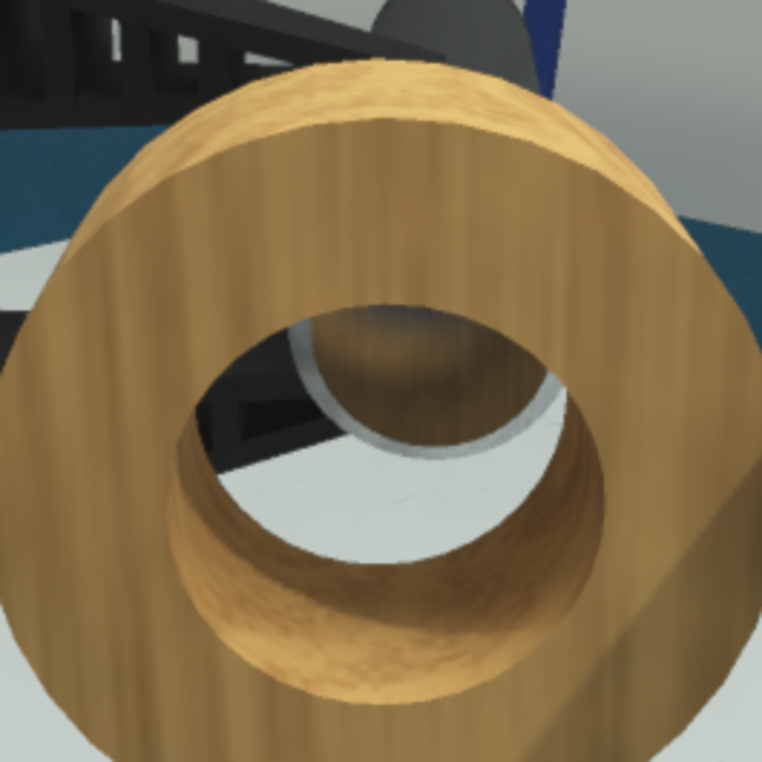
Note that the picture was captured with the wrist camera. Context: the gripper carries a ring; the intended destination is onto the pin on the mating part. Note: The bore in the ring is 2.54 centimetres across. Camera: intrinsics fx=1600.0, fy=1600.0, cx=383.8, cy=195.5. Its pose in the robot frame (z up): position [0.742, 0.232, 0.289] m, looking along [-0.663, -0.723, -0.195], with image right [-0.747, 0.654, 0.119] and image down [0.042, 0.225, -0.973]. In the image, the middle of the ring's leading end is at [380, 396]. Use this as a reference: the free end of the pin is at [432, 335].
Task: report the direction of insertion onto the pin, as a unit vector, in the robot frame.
[-0.69, -0.72, 0.08]
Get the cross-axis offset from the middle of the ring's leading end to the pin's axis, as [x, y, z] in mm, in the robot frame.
[-2.4, 2.3, -0.4]
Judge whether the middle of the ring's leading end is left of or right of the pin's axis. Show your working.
Leading end at [380, 396], pin at [432, 335]
Gap along the axis ≈ 14.0 mm
Pushed straight on, it lands at [390, 324]
Its miss has a component of 43.3 px left
Scale that way ≈ 13.07 px/mm
Offset = 43.3 / 13.07 = 3.3 mm
Answer: Left
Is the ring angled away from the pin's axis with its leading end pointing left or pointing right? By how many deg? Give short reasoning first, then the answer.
Leading end at [380, 396]
10 mm back along its center line: [383, 459]
If it were straight, that would be at [372, 458]
The difference has a component of 11.4 px right
At about 16.12 px/mm, that's 11.4 / 16.12 = 0.7 mm
Its back end leans asin(0.7 / 10) = 4° that way, so its leading end points left
Answer: Left, 4°
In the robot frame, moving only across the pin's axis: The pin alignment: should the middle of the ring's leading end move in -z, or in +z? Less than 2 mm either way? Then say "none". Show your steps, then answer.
Move right ≈ 3.3 mm, along [-0.72, 0.69, 0.03]
Move away from the camera ≈ 0.5 mm, along [-0.08, -0.04, -1.00]
z: 3.3 × 0.03 + 0.5 × -1.0 = -0.4 mm
Answer: none
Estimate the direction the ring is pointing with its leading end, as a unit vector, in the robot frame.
[-0.63, -0.77, 0.07]
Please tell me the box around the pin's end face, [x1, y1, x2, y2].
[312, 219, 553, 446]
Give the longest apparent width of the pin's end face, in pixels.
243 px
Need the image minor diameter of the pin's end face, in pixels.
227 px
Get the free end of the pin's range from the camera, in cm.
12.3 cm
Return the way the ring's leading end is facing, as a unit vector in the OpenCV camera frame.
[-0.02, -0.27, 0.96]
